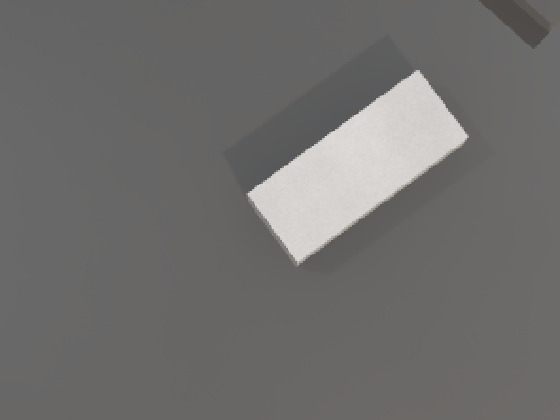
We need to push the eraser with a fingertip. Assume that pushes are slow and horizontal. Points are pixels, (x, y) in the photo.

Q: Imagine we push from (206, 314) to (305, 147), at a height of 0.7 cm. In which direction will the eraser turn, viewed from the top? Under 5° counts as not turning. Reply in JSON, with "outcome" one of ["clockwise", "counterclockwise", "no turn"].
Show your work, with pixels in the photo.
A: In the photo, it goes mostly up.
The center of mass is at (356, 169).
The push's line passes left of the center of mass.
Pushing up, left of the center of mass, turns it clockwise.
Answer: {"outcome": "clockwise"}
